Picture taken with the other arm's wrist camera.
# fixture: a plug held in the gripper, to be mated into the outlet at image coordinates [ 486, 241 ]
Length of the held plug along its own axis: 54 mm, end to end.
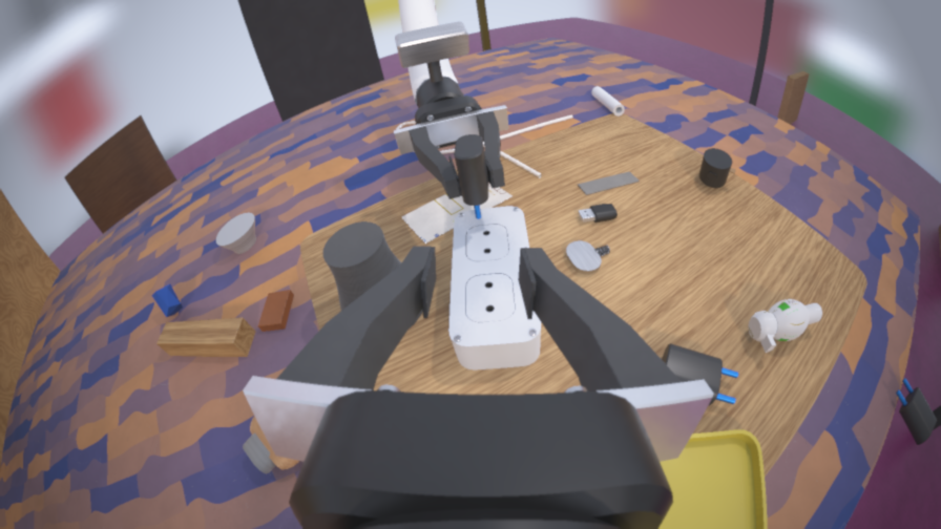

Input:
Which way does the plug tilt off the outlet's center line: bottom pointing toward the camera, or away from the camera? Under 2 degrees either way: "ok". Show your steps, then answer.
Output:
If it were straight, the plug would be seen about 52° from end-on
It's seen about 51° from end-on
Its rear end leans 52 - 51 = 1° toward the camera, so its bottom points away from the camera
=> ok
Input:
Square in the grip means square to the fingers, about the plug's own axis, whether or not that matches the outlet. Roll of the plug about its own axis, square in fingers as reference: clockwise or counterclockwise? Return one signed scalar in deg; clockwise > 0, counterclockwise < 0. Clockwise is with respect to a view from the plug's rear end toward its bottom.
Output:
+15
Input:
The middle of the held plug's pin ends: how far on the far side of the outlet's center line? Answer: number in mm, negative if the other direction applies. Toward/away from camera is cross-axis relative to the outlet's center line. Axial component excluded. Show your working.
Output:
Bottom at (479, 209), outlet at (486, 241)
Gap along the axis ≈ 16.0 mm
Pushed straight in, it lands at (481, 225)
Its miss has a component of 16.7 px away from the camera
Scale that way ≈ 0.89 px/mm
Offset = 16.7 / 0.89 = 18.8 mm
=> +18.8
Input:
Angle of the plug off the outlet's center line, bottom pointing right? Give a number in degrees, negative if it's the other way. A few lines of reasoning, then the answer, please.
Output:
Bottom at (479, 209)
50 mm back along its center line: (469, 151)
If it were straight, that would be at (469, 150)
The difference has a component of 0.5 px left
At about 1.54 px/mm, that's 0.5 / 1.54 = 0.3 mm
Its rear end leans asin(0.3 / 50) = 0° that way
=> 0
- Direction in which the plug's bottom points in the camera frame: [0.14, 0.66, 0.74]
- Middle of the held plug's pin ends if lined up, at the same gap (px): (484, 225)
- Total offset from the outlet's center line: 19.0 mm
